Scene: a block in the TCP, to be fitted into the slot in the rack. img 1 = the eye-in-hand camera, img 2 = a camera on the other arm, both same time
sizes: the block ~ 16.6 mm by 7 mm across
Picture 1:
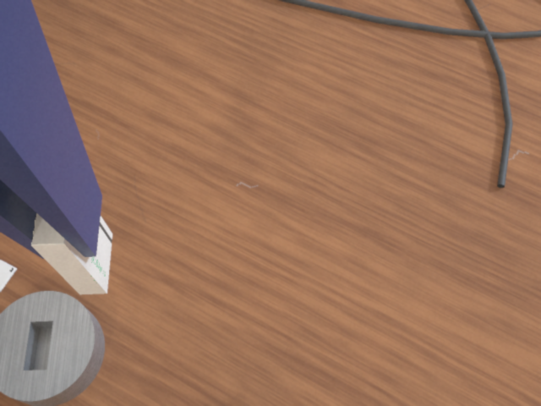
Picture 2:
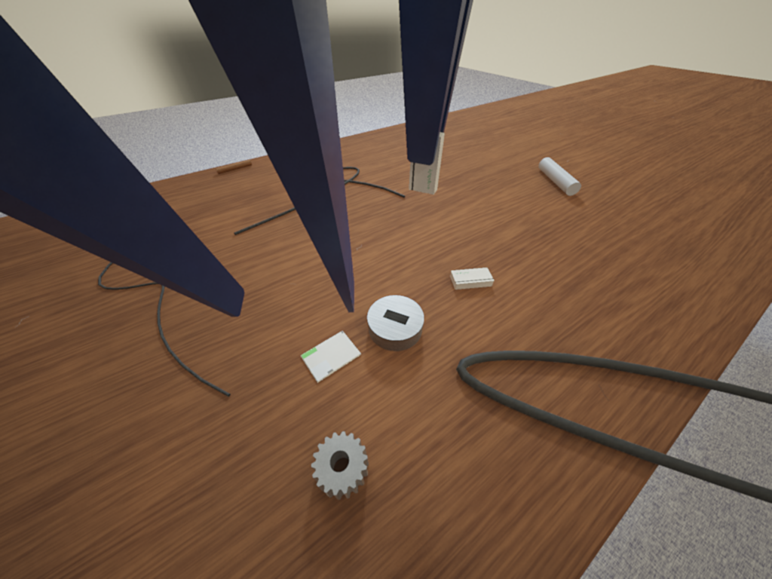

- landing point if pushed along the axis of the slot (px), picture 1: (155, 337)
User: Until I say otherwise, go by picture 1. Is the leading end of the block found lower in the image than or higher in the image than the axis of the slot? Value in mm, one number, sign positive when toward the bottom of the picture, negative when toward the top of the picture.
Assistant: -3
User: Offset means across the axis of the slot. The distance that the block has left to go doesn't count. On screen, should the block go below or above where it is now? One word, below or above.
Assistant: below
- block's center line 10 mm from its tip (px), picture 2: (424, 174)
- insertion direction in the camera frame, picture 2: [0.00, 0.69, 0.73]
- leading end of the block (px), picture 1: (96, 263)
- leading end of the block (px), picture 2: (422, 189)
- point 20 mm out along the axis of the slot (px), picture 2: (396, 298)
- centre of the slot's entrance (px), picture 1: (38, 345)
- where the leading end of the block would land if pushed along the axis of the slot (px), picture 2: (414, 278)
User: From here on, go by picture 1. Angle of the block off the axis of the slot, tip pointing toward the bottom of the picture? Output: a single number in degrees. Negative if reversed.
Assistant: 0
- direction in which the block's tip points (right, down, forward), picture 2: [0.00, 0.69, 0.73]
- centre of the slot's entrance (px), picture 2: (396, 316)
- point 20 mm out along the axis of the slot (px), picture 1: (17, 331)
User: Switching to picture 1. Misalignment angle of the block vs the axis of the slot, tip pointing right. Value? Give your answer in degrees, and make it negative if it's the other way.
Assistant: 0
